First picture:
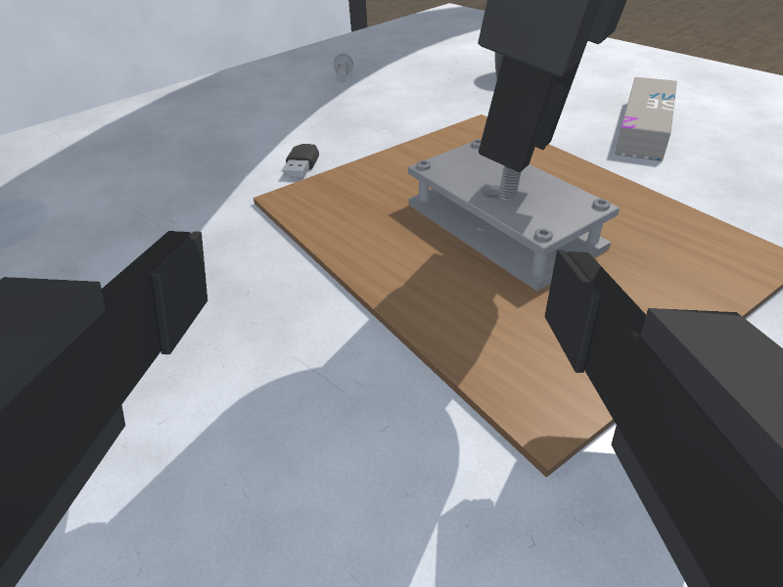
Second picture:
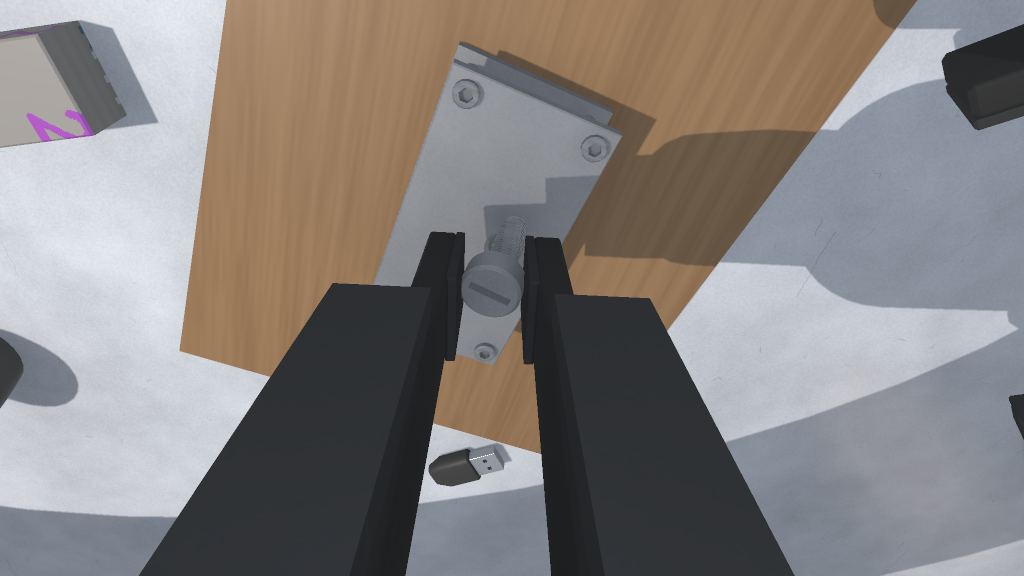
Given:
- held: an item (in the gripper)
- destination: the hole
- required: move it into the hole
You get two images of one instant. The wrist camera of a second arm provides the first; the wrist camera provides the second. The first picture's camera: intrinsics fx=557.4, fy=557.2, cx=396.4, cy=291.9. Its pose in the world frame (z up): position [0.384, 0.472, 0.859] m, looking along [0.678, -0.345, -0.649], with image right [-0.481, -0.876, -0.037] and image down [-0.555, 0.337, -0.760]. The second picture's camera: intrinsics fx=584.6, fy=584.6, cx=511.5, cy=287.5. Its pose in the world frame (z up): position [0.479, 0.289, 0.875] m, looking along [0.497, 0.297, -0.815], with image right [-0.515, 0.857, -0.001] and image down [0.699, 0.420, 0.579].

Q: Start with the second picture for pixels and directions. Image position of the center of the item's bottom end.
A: [514, 227]

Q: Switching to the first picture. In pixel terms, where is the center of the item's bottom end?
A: [507, 197]

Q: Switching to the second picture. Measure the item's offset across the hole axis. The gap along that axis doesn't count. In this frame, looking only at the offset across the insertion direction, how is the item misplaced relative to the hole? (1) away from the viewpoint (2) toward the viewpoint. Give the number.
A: 2

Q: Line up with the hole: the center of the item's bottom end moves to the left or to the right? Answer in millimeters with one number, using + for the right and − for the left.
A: -3.3

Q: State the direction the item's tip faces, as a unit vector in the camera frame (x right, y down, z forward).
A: [0.19, -0.56, 0.81]

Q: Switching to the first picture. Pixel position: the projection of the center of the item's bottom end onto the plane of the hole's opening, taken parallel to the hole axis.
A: [507, 199]

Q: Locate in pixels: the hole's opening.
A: [493, 191]

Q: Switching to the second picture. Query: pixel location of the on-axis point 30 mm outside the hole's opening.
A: [501, 312]

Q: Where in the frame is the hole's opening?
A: [503, 249]

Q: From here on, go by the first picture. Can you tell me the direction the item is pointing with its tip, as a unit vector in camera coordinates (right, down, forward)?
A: [-0.07, 0.85, 0.52]

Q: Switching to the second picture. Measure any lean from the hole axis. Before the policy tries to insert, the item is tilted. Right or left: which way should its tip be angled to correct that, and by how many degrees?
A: Left, 11 degrees

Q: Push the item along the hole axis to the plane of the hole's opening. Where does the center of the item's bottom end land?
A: [514, 226]

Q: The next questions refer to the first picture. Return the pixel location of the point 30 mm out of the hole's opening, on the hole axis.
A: [499, 128]

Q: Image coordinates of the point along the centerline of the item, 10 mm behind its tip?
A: [511, 175]
